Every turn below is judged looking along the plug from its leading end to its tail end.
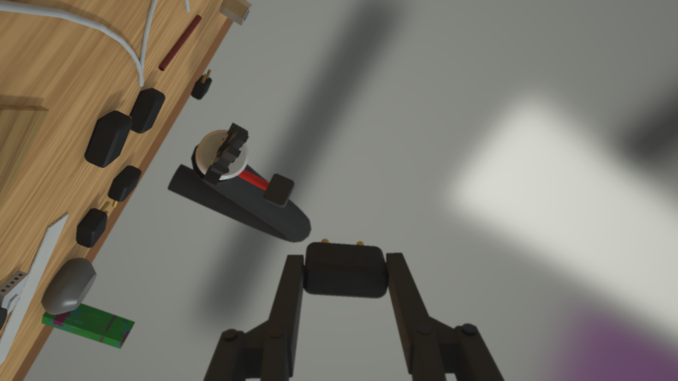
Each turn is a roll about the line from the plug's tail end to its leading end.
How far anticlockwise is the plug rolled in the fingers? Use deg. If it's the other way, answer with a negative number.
6.3
